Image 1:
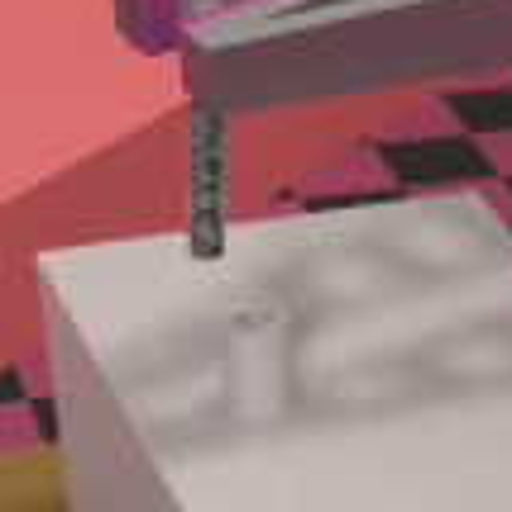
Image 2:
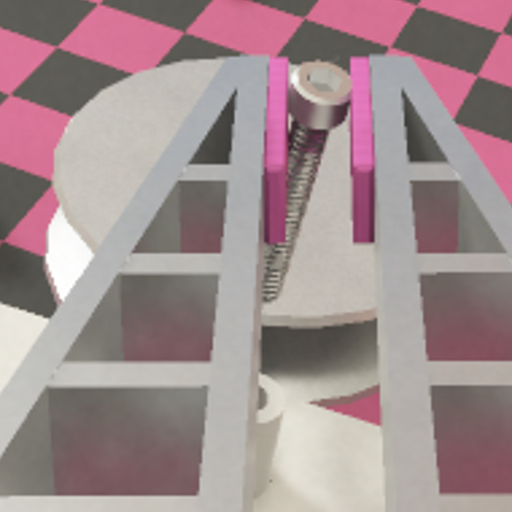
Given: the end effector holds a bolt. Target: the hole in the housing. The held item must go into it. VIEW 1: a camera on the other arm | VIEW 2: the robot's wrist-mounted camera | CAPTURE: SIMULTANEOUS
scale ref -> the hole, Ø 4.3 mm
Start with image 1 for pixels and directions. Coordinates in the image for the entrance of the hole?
(253, 319)
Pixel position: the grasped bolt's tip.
(206, 255)
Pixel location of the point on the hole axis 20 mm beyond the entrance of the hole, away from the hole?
(241, 160)
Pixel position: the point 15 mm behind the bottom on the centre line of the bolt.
(206, 125)
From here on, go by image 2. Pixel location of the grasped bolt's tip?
(262, 291)
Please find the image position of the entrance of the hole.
(249, 396)
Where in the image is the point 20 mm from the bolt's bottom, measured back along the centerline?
(301, 158)
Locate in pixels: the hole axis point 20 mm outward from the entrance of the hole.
(276, 251)
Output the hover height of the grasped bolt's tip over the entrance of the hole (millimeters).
10.0
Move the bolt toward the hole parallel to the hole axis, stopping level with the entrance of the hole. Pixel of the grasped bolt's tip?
(249, 361)
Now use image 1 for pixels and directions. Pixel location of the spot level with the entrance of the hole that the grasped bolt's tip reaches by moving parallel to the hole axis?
(212, 333)
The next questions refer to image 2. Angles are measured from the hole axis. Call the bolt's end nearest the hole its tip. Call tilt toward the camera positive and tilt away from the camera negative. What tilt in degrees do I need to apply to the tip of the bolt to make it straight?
+7°
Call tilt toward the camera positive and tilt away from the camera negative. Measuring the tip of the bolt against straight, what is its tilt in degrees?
-7°
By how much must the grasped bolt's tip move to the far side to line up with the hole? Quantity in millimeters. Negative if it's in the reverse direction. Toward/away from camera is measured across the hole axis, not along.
-5.4
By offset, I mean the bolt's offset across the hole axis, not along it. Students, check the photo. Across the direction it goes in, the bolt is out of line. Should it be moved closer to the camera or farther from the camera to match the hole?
Closer
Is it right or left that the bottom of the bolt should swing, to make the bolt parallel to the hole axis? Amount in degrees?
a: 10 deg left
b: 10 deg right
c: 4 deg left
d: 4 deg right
d
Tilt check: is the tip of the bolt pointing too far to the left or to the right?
left
